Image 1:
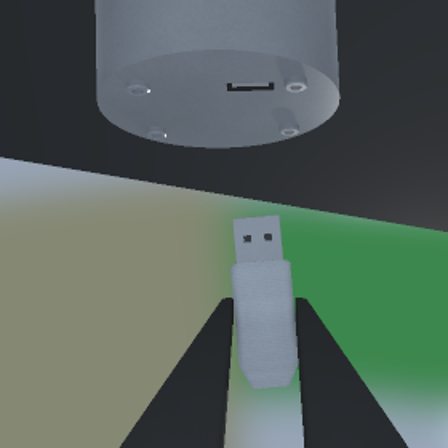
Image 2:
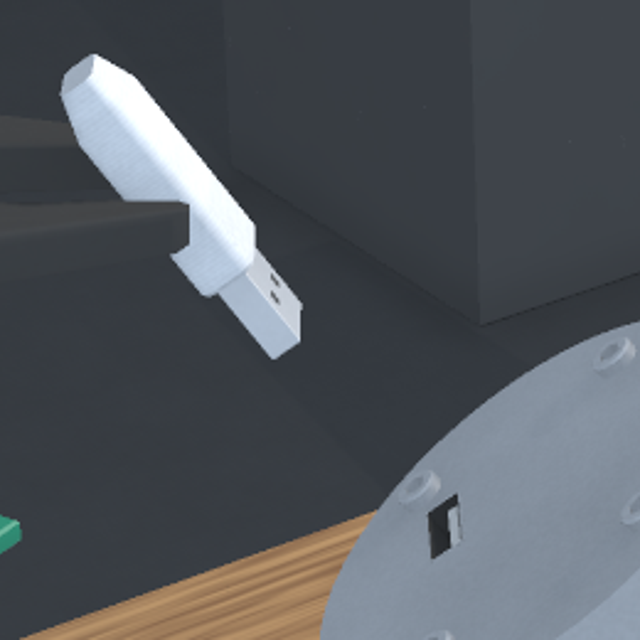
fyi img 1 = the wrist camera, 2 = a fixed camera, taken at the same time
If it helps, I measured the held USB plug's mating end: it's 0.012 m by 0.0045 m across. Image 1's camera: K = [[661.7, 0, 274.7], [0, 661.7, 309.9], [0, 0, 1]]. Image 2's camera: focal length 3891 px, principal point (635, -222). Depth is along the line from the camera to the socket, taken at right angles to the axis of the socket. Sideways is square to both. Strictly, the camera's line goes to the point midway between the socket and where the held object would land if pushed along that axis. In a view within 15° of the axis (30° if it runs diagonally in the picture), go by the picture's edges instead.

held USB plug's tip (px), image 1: (255, 218)
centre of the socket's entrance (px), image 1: (250, 86)
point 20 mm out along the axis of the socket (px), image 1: (253, 160)
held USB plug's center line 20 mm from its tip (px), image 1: (262, 294)
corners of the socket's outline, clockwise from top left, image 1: (226, 83), (274, 82), (274, 90), (227, 91)
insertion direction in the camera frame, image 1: [-0.04, -0.99, 0.09]
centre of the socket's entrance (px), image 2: (444, 526)
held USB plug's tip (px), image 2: (287, 332)
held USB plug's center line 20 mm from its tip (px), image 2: (192, 215)
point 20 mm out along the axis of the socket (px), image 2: (353, 418)
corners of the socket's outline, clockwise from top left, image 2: (427, 513), (457, 492), (462, 540), (431, 561)
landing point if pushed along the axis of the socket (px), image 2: (449, 522)
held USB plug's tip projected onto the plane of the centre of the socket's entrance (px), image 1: (251, 88)
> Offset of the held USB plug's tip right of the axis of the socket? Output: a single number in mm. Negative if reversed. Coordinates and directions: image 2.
0.7
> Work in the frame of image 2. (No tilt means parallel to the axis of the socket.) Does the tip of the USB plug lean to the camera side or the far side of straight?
It leans to the camera side, by 3°.
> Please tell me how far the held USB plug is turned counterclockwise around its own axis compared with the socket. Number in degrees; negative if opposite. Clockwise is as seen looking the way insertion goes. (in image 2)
1
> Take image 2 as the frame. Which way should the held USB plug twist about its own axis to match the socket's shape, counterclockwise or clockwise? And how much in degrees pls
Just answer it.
clockwise, 1°
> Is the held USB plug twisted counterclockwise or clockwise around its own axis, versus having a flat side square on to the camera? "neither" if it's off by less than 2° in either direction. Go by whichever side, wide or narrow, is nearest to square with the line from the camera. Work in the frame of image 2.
clockwise
